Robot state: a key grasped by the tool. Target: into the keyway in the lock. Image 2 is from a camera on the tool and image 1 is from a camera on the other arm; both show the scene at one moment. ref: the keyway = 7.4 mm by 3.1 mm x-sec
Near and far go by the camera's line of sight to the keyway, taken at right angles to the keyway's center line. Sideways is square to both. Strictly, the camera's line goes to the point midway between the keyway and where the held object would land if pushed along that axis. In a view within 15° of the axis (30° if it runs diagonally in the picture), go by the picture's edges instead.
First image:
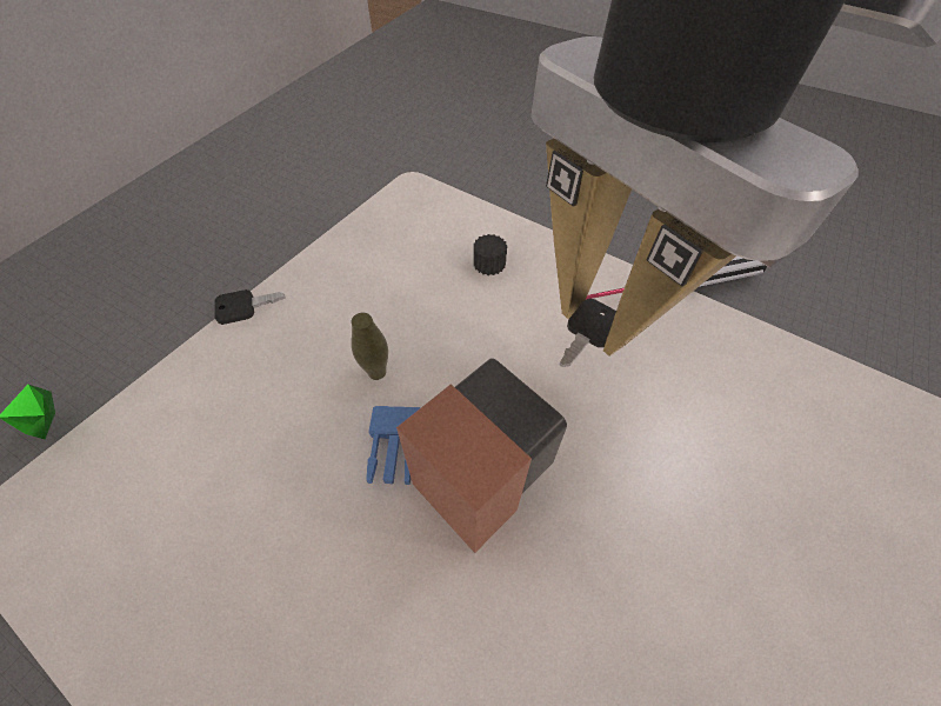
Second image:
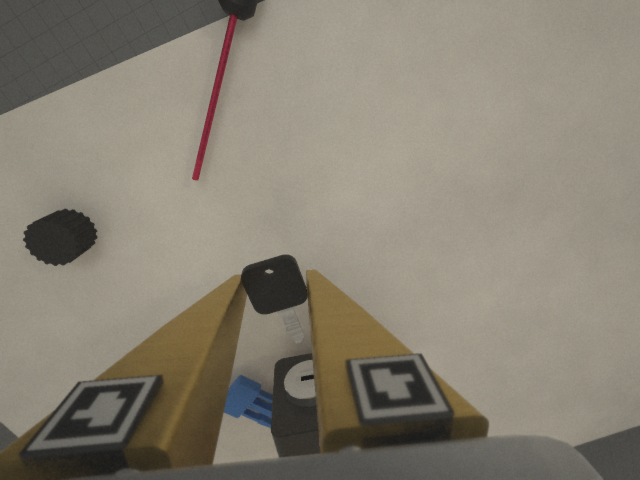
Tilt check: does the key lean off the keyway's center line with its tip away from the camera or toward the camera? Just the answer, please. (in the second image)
away
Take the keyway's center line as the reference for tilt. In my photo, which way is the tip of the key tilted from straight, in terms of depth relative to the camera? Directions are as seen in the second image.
Away from the camera
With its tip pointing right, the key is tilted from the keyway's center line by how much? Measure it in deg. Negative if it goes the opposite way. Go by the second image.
8
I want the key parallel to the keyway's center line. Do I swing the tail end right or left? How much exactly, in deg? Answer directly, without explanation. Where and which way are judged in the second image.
right, 8°
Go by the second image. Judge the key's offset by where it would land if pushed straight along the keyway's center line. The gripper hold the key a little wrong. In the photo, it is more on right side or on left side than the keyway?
Left side
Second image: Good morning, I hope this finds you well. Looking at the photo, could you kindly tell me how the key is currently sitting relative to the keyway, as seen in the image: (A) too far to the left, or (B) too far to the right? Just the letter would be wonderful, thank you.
A
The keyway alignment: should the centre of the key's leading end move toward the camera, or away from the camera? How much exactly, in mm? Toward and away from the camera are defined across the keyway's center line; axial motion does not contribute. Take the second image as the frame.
away, 4 mm
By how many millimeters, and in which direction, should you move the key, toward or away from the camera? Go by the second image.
4 mm away from the camera
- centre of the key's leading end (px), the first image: [561, 364]
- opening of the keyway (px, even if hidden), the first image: [524, 401]
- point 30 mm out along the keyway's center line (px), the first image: [564, 365]
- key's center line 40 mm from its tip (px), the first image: [602, 313]
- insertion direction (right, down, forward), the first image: [-0.72, 0.56, -0.40]
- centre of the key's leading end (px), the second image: [298, 341]
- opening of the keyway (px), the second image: [308, 377]
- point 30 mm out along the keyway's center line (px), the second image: [297, 329]
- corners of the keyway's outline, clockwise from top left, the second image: [301, 376], [315, 374], [315, 378], [301, 381]
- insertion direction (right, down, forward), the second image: [0.15, 0.91, 0.39]
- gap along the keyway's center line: 27 mm
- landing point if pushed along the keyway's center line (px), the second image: [308, 383]
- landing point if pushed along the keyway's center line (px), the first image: [524, 397]
